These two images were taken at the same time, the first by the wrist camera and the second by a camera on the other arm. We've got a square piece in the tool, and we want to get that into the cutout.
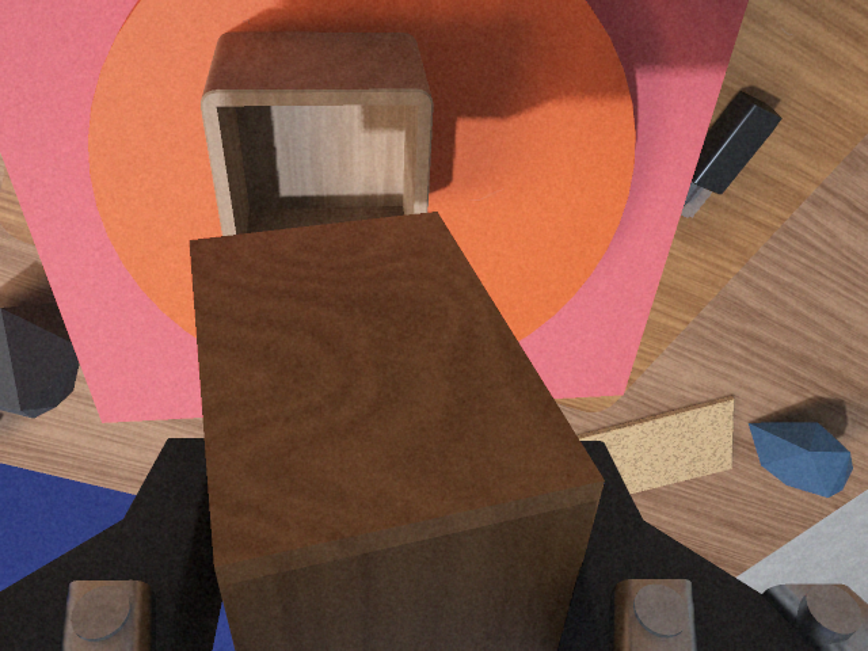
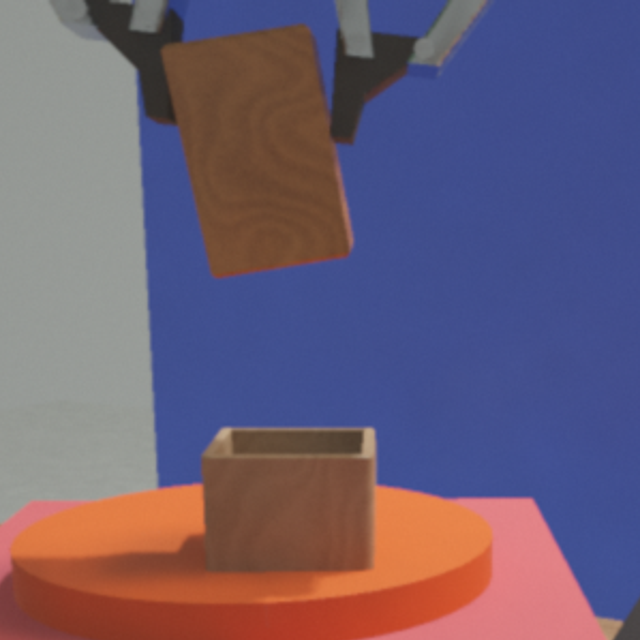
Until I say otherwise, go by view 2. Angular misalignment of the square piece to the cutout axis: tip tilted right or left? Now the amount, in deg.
10° right

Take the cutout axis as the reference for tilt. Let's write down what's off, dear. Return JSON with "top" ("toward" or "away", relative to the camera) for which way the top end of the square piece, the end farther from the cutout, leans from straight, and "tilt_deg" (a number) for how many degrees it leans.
{"top": "toward", "tilt_deg": 3}

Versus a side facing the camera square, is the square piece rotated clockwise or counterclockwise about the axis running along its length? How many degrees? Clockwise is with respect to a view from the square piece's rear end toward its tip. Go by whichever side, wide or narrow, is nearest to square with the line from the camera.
5° clockwise

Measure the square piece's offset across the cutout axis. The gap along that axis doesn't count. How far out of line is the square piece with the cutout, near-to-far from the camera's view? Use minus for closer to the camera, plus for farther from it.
-6.0 mm

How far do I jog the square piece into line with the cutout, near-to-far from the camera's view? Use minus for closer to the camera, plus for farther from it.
+6.0 mm

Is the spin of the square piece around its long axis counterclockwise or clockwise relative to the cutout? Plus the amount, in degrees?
0°
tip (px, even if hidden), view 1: x=323, y=320
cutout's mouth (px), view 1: x=323, y=193
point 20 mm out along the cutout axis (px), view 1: x=324, y=252
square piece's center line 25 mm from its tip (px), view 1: x=361, y=443
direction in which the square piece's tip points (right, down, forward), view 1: [-0.28, -0.60, 0.75]
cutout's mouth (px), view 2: x=293, y=441
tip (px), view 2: x=287, y=261
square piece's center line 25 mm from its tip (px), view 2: x=265, y=154
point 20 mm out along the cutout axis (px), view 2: x=291, y=362
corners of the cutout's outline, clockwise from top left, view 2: x=231, y=429, x=364, y=429, x=362, y=454, x=212, y=454
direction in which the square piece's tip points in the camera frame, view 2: [0.15, 0.94, 0.31]
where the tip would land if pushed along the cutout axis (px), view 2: x=291, y=445
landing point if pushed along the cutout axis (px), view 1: x=322, y=165
